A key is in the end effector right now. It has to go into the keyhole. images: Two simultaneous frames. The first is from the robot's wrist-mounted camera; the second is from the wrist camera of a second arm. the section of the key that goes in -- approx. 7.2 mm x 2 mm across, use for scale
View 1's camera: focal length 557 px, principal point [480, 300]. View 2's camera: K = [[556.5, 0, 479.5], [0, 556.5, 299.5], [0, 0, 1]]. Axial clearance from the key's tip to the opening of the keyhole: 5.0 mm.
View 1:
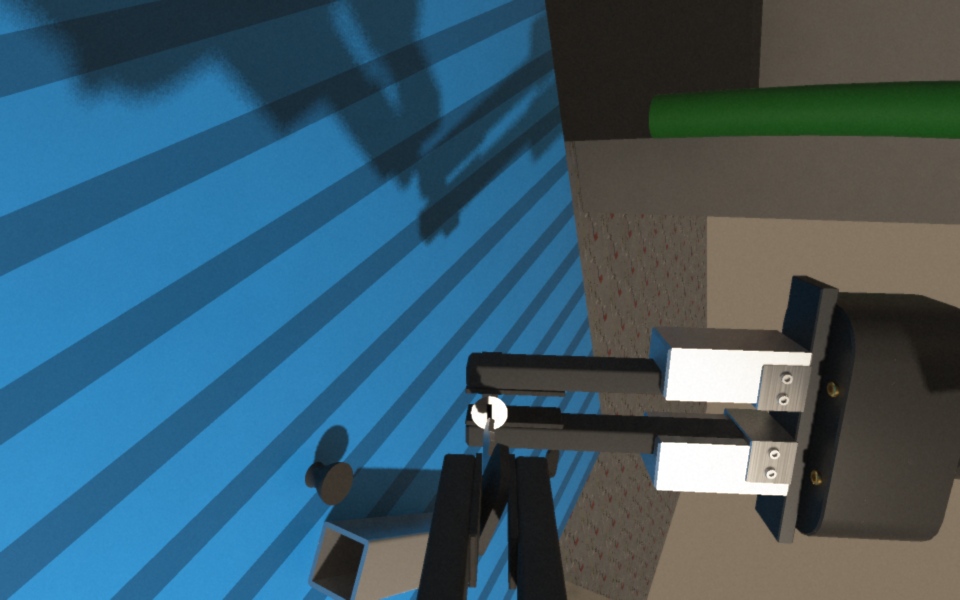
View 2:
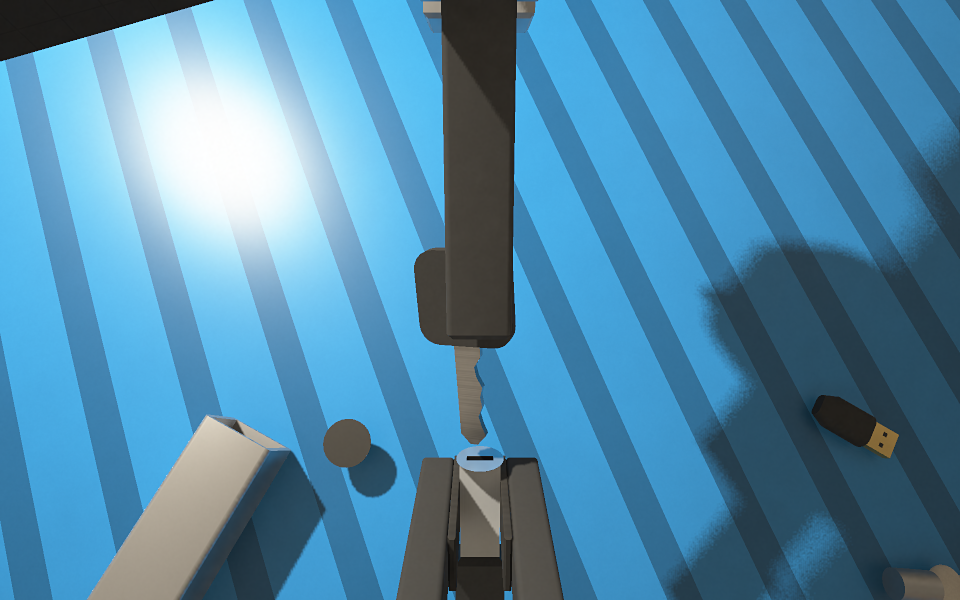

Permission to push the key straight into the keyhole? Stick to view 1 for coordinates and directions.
No. Swing the key's back end 4 degrees nearer to the camera, pivoting on its tip. Roll it 19 degrees anticlockwise, as seen from its back end. Move the key 1 mm nearer to the camera. Then push it straight in.

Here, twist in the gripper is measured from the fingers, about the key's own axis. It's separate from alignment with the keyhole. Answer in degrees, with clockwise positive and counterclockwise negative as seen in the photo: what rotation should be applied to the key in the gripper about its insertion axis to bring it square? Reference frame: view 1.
-19°
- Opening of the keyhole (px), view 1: [489, 413]
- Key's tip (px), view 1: [489, 422]
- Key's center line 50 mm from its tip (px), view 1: [490, 516]
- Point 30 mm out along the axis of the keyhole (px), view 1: [487, 455]
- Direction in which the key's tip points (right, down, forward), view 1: [0.01, -0.31, 0.95]
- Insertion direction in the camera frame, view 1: [0.04, -0.25, 0.97]
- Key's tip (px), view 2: [475, 442]
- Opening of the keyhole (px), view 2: [479, 458]
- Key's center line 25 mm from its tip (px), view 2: [469, 358]
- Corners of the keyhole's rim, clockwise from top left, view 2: [466, 456], [493, 456], [493, 460], [466, 460]
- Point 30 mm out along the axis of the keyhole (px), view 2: [479, 357]
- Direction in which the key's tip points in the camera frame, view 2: [0.06, 0.95, 0.30]
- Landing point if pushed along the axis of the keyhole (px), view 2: [475, 458]
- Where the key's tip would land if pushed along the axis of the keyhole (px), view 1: [489, 416]
